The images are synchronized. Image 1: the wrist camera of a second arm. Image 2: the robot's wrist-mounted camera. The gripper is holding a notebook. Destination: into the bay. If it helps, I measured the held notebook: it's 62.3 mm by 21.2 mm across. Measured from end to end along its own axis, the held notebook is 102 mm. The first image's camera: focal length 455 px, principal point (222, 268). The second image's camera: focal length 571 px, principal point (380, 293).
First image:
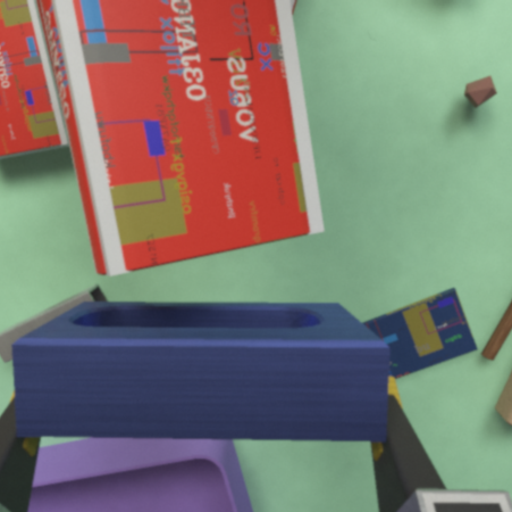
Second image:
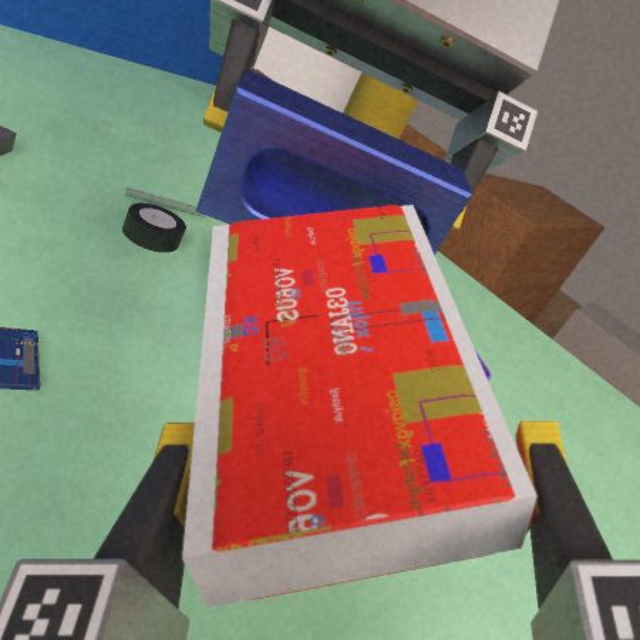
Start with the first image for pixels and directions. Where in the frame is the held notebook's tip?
(211, 251)
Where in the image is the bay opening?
(197, 315)
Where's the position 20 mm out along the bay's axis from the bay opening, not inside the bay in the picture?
(196, 241)
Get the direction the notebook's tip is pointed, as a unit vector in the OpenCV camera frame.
[0.17, 0.98, 0.11]
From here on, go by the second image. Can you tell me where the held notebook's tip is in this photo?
(319, 241)
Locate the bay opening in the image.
(337, 212)
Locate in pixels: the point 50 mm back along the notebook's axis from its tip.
(337, 351)
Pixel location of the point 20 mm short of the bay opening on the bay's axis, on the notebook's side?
(335, 241)
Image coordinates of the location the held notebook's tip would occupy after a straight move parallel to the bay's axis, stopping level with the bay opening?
(322, 216)
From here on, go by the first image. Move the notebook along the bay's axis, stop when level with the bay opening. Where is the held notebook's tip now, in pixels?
(212, 312)
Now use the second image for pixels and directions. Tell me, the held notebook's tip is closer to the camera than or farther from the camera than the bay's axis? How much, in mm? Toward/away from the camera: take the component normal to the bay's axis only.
Farther, 2.3 mm
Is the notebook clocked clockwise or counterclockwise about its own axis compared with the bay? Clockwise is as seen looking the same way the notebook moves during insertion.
Counterclockwise
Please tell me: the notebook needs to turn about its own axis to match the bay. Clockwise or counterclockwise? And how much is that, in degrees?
Clockwise, 27°
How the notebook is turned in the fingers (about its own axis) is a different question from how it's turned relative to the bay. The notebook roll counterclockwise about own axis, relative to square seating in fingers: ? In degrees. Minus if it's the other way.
0
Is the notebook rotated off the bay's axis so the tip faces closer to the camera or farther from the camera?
Closer
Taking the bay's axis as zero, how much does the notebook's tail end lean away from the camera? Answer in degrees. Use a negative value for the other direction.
3
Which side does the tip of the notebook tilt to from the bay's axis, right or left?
Left
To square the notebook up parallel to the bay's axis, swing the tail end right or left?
Left
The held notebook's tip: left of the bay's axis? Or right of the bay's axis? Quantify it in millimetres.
Left, 4.8 mm
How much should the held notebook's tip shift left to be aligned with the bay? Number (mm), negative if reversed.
-4.8
